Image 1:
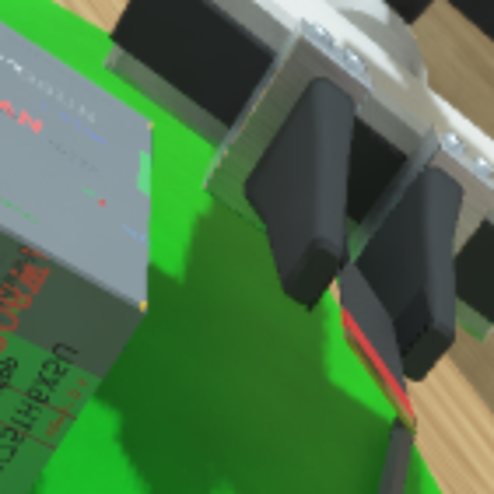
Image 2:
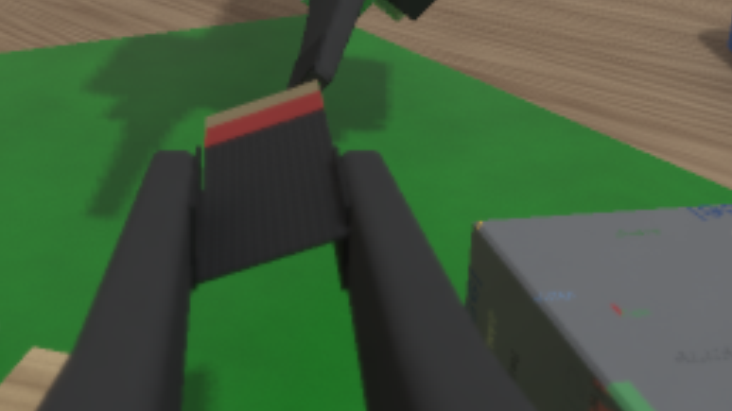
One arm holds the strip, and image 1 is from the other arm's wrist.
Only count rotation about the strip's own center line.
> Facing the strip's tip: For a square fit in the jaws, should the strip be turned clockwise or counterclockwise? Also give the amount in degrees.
20° counterclockwise
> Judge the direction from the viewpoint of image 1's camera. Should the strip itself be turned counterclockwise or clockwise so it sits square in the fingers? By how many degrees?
20° counterclockwise
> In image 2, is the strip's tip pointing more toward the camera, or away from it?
away
